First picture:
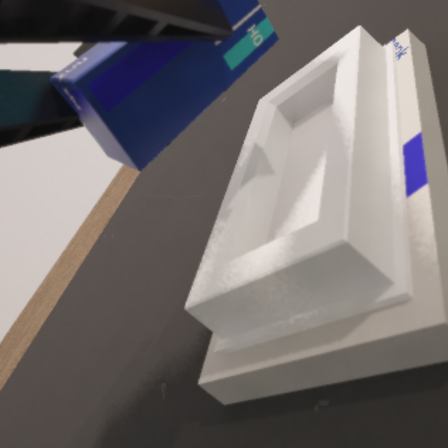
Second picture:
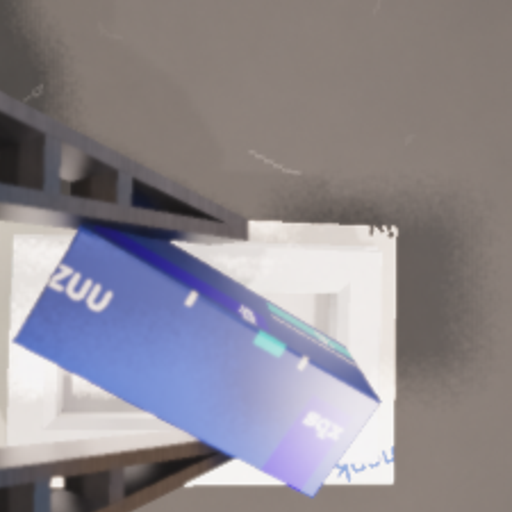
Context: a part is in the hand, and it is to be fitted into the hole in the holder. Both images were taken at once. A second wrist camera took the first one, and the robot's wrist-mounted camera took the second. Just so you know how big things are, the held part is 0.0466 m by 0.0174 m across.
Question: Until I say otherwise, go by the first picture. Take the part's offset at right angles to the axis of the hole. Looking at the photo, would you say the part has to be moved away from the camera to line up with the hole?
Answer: No
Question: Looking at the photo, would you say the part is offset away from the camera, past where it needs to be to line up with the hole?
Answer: Yes
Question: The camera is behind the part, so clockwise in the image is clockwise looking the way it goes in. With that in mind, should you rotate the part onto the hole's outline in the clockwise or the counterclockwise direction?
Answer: Rotate it in the counterclockwise direction.
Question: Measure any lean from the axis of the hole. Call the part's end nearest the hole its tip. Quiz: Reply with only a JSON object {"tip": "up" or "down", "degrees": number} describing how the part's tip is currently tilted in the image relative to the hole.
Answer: {"tip": "down", "degrees": 15}
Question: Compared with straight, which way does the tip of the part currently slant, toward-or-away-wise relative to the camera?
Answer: Away from the camera
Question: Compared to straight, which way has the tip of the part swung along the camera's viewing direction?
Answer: Away from the camera
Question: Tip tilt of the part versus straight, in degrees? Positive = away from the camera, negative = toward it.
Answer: +12°
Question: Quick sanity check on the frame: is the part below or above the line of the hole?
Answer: Below
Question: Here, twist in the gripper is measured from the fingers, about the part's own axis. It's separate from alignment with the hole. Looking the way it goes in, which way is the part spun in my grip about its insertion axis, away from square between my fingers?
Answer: Clockwise
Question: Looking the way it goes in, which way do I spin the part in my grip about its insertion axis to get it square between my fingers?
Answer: Counterclockwise
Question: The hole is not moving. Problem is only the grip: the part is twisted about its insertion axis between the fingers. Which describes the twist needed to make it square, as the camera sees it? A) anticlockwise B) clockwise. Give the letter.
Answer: A
